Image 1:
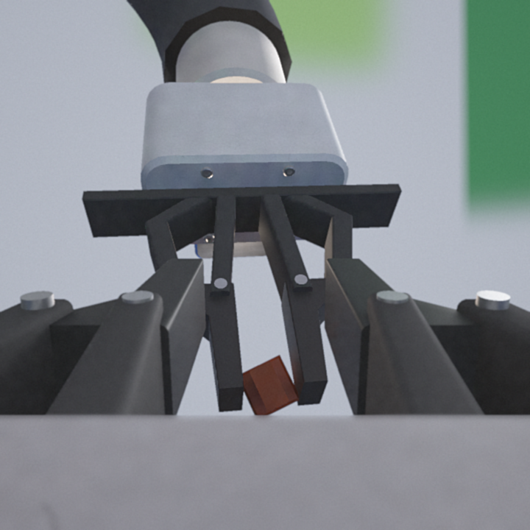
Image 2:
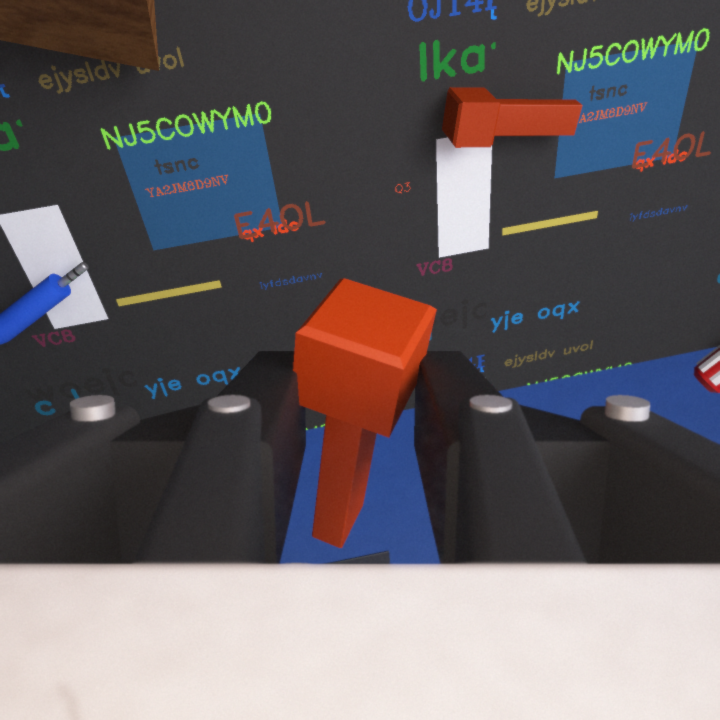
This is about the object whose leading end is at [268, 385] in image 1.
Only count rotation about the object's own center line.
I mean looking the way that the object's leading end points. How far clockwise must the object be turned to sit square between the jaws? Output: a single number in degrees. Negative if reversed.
-21
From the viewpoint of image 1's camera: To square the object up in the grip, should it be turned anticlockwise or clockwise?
clockwise
